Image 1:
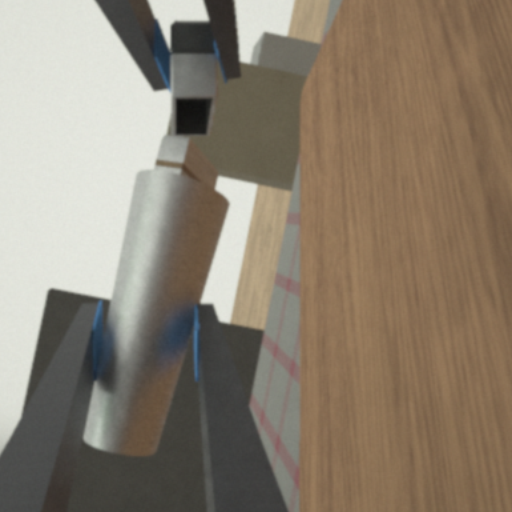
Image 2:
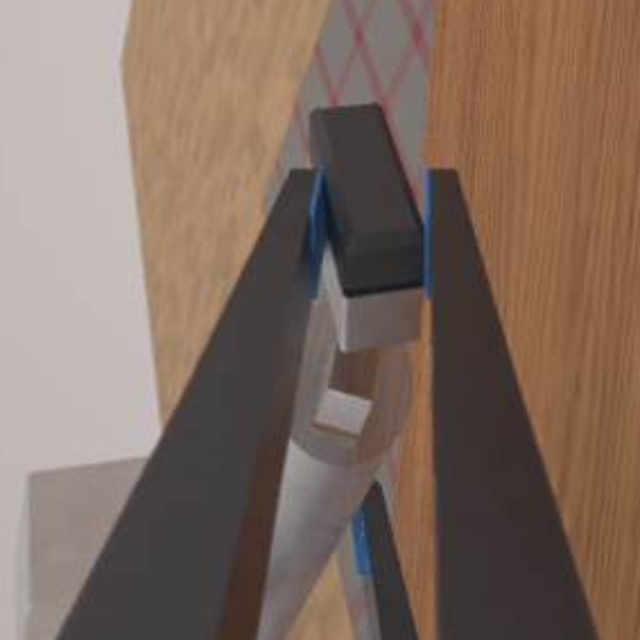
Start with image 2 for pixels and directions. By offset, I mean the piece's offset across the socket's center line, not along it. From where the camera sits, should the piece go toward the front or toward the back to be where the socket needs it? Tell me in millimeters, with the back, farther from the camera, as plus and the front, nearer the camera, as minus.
+3.3 mm
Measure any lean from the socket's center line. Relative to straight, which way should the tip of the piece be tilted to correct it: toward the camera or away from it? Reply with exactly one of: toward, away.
toward
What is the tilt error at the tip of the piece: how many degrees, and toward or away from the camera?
3° away from the camera
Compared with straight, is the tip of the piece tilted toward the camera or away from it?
The tip is tilted 3° away from the camera.
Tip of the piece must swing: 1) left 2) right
1
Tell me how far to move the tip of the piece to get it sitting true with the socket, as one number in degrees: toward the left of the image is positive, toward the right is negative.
14°
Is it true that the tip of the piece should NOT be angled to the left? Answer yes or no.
no
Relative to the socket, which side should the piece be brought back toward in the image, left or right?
Left
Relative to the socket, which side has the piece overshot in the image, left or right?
Right
